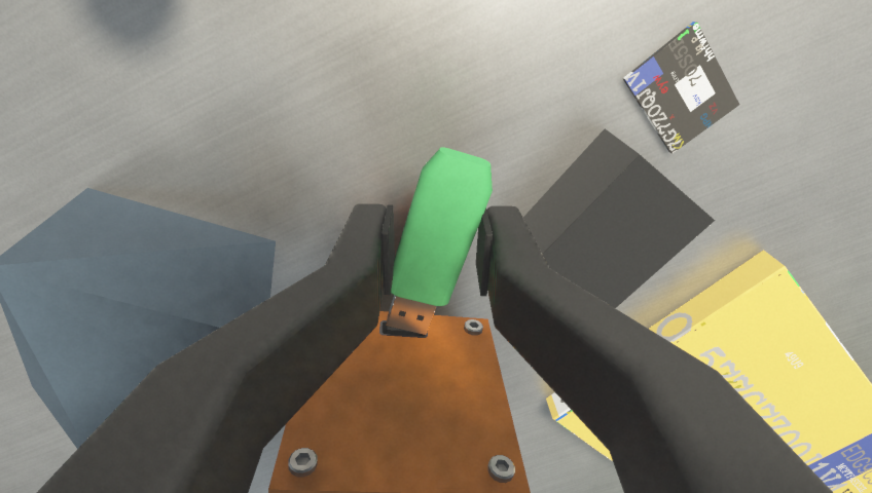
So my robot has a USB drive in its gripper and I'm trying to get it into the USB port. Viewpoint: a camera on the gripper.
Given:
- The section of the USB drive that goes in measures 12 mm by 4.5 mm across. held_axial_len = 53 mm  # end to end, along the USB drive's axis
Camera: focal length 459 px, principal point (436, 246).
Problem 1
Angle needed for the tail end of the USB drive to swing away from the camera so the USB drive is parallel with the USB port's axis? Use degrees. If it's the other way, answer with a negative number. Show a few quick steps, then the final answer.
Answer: If it were straight, the USB drive would be seen about 50° from end-on
It's seen about 52° from end-on
Its tail end leans 52 - 50 = 2° farther from the camera, so its tip points closer to the camera
Answer: -2
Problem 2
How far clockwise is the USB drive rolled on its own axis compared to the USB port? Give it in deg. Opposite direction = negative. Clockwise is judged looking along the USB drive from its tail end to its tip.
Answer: 3
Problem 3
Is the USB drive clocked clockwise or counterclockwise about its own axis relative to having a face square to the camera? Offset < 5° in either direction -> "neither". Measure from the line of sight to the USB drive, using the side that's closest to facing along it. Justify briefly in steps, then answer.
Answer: Across its tip, its midline runs from (386, 321) to (426, 330)
Square to the camera, that would run from (387, 319) to (425, 332)
So it's rolled about 10° counterclockwise
Answer: counterclockwise
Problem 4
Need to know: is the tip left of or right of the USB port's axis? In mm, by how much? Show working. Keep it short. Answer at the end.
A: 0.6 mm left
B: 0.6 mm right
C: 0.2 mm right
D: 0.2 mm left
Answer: Tip at (406, 325), USB port at (403, 329)
Gap along the axis ≈ 1.1 mm
Pushed straight in, it lands at (406, 328)
Its miss has a component of 2.2 px right
Scale that way ≈ 3.41 px/mm
Offset = 2.2 / 3.41 = 0.6 mm
Answer: B
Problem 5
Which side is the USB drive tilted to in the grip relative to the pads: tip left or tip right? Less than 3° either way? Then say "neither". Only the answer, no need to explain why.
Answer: left
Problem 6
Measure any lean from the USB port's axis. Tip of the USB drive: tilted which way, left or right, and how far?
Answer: 9° to the left
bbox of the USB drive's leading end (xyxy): [385, 316, 426, 335]
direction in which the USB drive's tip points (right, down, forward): [-0.29, 0.84, 0.46]
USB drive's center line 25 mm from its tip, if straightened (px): (416, 252)
